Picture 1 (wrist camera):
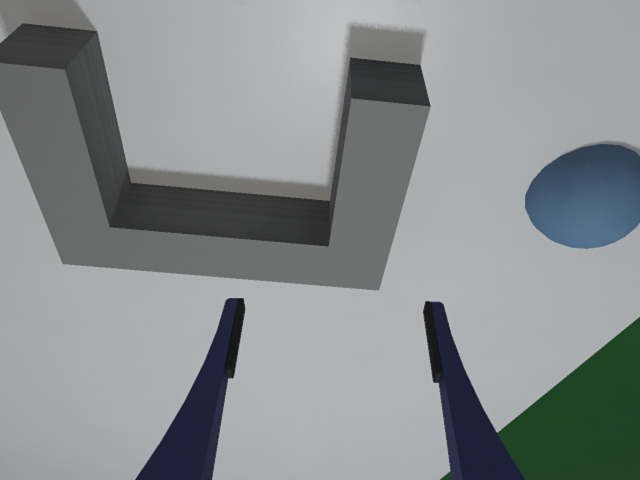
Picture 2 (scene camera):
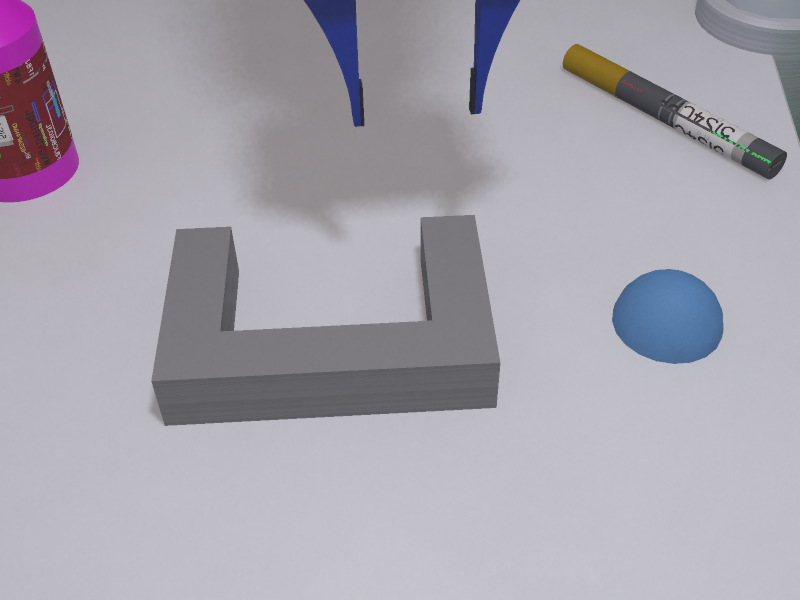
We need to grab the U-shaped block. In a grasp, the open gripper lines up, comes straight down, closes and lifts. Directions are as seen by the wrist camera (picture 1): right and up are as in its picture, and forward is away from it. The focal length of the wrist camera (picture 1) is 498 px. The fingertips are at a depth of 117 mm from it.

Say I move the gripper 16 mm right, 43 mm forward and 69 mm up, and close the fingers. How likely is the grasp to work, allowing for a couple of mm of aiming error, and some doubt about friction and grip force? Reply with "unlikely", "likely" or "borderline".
unlikely

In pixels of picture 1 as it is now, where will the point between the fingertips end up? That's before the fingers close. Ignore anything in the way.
(380, 71)

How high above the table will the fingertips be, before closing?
13 mm
